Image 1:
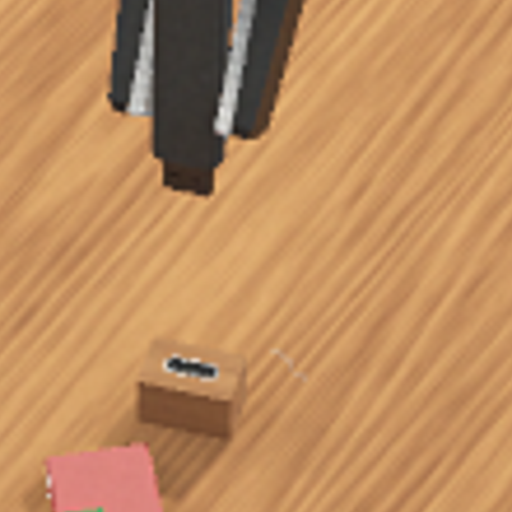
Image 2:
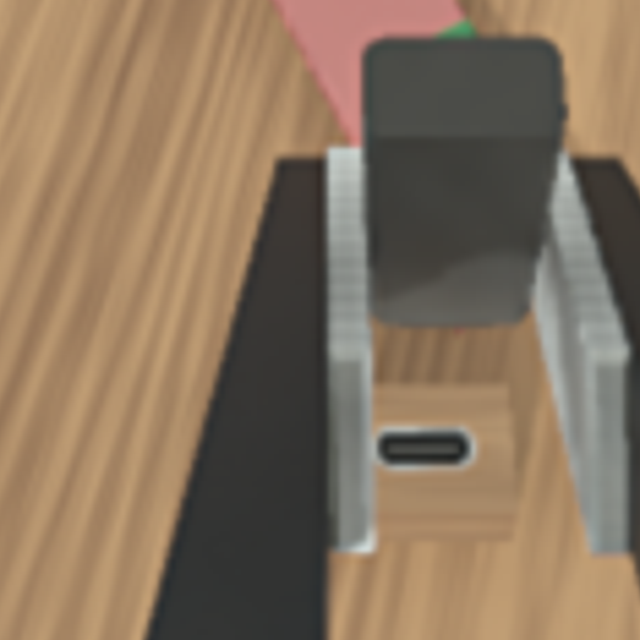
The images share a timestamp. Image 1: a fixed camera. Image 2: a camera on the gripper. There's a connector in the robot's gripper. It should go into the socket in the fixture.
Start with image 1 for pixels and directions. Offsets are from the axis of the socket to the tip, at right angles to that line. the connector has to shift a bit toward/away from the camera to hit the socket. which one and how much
toward, 1 mm
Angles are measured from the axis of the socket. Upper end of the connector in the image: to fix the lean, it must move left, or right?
left
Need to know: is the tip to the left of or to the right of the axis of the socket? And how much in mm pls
0 mm
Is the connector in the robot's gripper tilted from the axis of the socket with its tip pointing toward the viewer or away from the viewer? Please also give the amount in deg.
4° toward
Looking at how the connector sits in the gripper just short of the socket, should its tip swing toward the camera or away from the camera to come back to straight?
Its tip should swing 4° away from the camera.
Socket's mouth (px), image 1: [191, 368]
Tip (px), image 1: [187, 188]
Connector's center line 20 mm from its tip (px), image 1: [190, 89]
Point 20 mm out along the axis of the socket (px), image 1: [189, 285]
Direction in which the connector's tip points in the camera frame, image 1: [-0.02, 0.64, 0.77]
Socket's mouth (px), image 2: [423, 447]
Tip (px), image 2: [445, 311]
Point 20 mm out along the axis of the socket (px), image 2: [430, 377]
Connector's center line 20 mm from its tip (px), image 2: [451, 232]
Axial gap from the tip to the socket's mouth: 40 mm
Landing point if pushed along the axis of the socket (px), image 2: [430, 465]
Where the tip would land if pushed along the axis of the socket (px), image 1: [191, 361]
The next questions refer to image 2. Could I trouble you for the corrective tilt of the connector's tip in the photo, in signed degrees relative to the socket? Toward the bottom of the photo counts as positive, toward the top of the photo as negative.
+4°
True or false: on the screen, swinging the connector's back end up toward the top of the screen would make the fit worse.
False
